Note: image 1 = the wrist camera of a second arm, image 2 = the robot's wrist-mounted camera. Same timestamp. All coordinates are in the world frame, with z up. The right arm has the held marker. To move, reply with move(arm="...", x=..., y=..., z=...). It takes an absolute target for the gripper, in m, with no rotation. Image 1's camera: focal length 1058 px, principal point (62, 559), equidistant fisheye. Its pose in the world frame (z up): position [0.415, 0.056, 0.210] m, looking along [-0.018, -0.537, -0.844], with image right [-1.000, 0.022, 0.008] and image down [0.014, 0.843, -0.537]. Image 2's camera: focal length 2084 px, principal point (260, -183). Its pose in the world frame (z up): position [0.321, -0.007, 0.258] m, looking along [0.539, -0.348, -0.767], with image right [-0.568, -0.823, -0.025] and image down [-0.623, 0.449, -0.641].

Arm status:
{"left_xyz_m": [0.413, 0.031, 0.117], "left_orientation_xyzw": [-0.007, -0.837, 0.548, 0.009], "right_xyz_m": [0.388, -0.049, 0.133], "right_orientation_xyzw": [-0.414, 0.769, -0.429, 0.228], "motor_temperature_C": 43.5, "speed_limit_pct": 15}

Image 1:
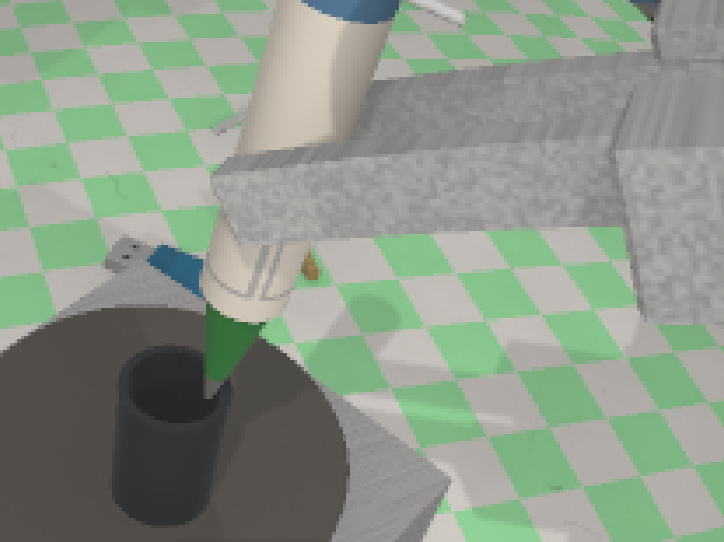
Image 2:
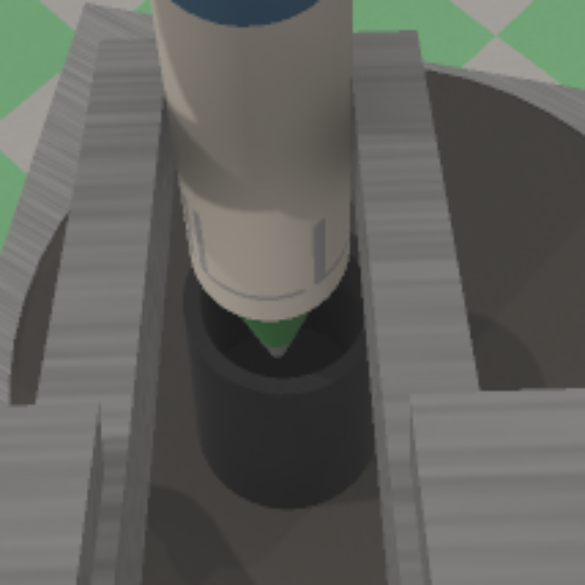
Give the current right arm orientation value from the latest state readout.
[-0.414, 0.769, -0.429, 0.228]
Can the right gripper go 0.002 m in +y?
move(arm="right", x=0.388, y=-0.047, z=0.133)
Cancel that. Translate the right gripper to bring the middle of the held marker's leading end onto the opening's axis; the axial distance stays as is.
move(arm="right", x=0.393, y=-0.053, z=0.133)
